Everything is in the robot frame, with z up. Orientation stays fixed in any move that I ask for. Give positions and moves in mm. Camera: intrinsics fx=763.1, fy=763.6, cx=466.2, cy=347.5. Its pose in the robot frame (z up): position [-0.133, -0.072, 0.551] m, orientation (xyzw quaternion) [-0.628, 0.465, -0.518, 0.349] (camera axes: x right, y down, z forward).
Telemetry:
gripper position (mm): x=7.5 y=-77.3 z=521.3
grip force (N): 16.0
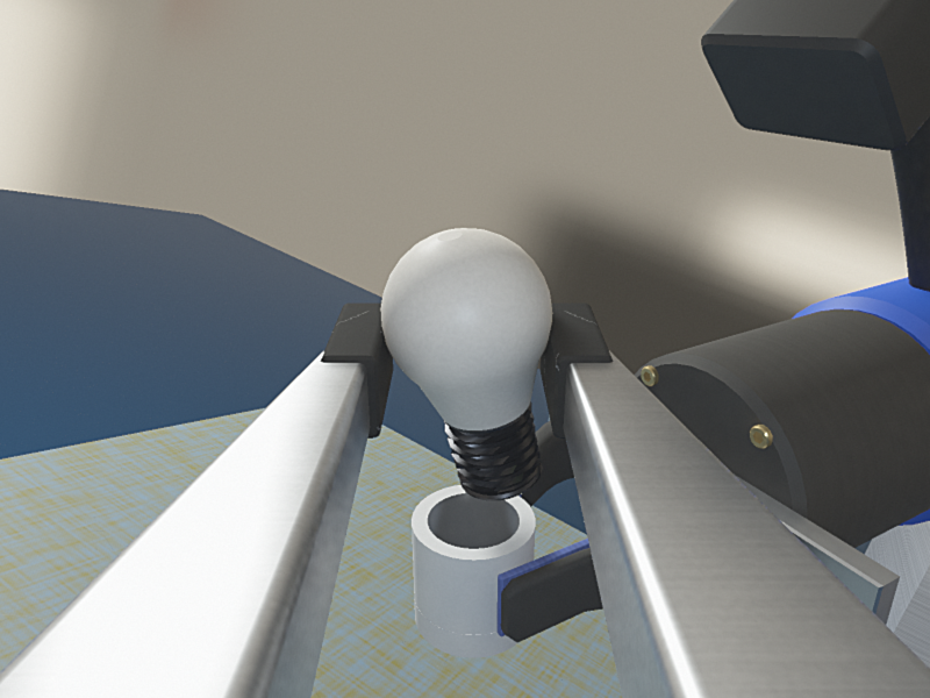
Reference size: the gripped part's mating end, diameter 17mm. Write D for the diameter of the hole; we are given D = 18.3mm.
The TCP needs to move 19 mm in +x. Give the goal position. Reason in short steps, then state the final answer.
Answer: Now at x=7.5 y=-77.3 z=521.3
Move by x=19.0 y=0.0 z=0.0
x: 7.5 + 19.0 = 26.5
y: -77.3 + 0.0 = -77.3
z: 521.3 + 0.0 = 521.3
So: x=26.5 y=-77.3 z=521.3

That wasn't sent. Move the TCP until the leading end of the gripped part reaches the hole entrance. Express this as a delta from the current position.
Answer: x=-1.1 y=2.1 z=-10.2

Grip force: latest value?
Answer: 16.0 N
